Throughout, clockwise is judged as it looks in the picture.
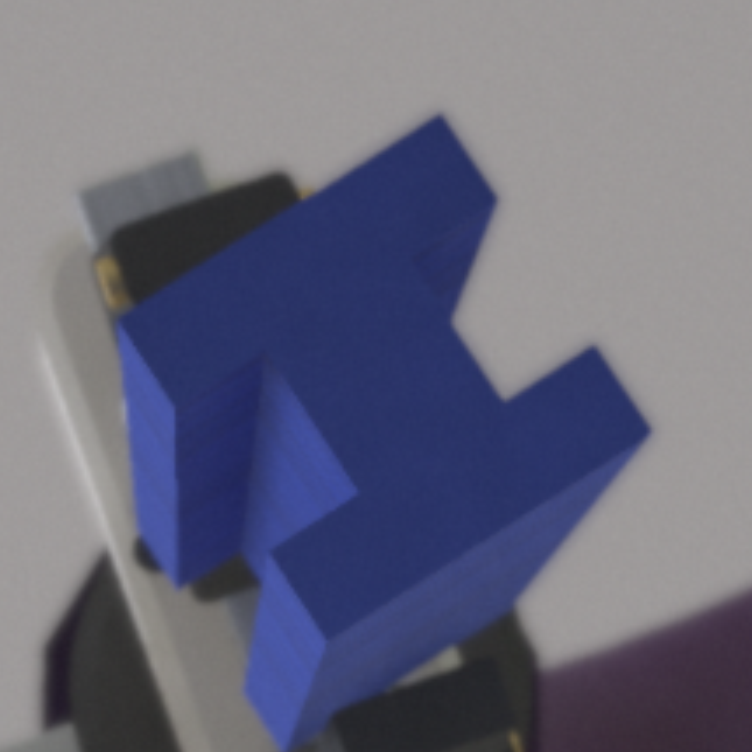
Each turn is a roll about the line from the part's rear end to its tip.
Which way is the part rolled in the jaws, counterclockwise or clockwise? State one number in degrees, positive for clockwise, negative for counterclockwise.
-13

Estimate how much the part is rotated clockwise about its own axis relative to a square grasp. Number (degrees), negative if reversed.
-13

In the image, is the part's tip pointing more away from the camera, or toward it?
toward
